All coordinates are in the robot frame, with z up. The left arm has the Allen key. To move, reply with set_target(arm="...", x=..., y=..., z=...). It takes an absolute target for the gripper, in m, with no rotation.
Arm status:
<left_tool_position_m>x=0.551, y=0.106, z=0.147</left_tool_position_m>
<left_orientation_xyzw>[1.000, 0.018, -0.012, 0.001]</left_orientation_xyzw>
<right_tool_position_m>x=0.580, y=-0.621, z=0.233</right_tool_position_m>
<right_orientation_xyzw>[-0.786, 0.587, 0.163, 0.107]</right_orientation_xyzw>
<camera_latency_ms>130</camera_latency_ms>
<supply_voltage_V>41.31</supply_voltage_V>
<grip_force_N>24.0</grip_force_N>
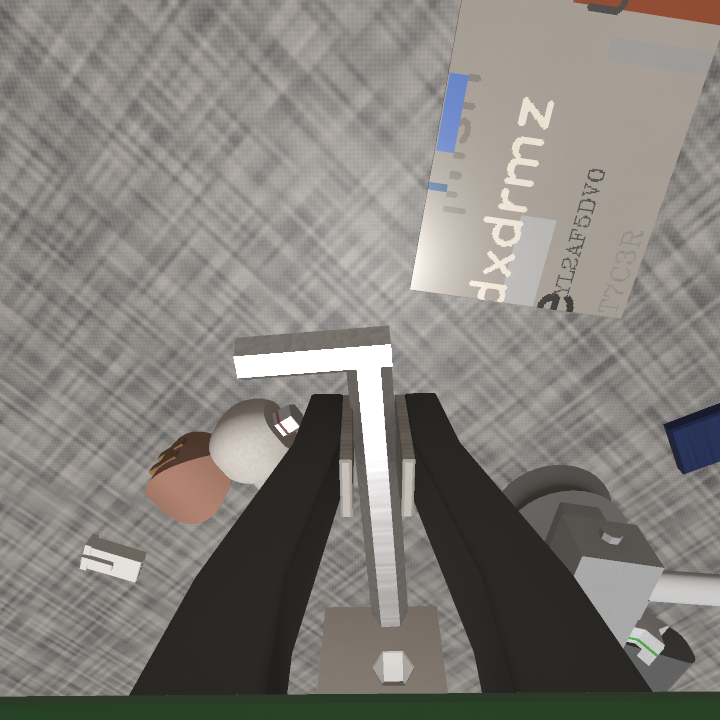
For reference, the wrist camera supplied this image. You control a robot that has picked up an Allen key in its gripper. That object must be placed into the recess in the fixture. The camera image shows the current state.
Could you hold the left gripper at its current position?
set_target(arm="left", x=0.551, y=0.106, z=0.147)
